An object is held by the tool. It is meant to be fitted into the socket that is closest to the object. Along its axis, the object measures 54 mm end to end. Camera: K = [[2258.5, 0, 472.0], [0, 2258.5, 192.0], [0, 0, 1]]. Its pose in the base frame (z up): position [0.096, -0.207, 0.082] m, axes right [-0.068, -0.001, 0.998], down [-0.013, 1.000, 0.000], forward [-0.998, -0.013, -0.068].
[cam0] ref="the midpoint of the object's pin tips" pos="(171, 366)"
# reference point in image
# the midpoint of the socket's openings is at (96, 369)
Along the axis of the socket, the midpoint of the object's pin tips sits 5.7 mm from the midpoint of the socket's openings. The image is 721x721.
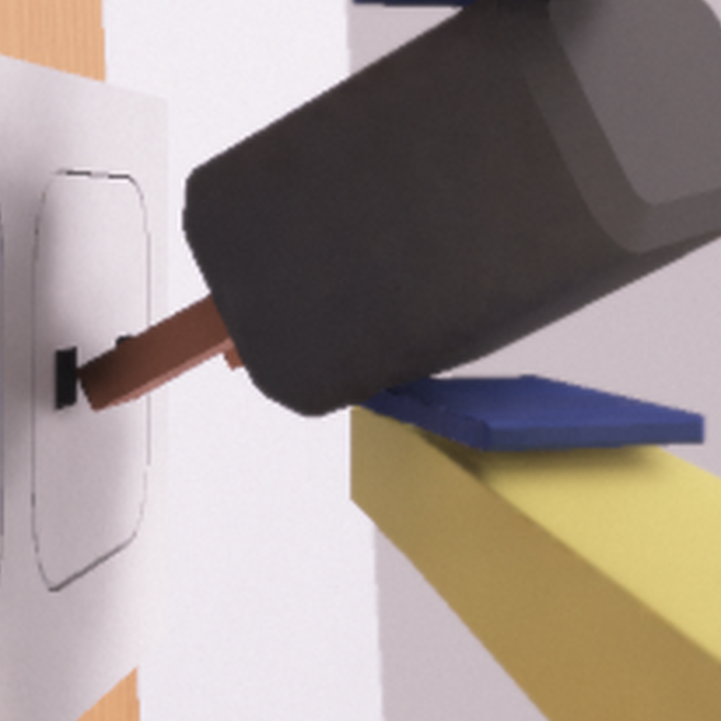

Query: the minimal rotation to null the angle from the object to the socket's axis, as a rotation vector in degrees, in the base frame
[-26, -22, 0]
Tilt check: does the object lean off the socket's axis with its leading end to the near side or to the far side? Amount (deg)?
26° to the far side
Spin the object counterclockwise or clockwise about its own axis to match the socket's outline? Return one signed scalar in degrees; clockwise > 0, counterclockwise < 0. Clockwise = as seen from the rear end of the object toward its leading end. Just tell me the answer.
1
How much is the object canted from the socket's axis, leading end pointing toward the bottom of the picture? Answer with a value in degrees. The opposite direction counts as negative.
24
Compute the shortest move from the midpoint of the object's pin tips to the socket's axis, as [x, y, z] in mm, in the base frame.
[4.4, 0.0, 0.0]
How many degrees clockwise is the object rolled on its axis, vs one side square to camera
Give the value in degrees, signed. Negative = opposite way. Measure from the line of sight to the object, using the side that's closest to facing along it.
7
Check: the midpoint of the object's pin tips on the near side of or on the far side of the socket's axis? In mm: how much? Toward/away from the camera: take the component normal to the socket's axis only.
4.4 mm to the far side
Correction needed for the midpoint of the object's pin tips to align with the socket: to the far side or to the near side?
near side
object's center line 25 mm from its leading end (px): (391, 246)
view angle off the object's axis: 57°
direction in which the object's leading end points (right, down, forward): [-0.80, 0.44, 0.41]
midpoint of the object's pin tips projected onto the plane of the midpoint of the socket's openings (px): (108, 366)
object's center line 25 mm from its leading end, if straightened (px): (451, 368)
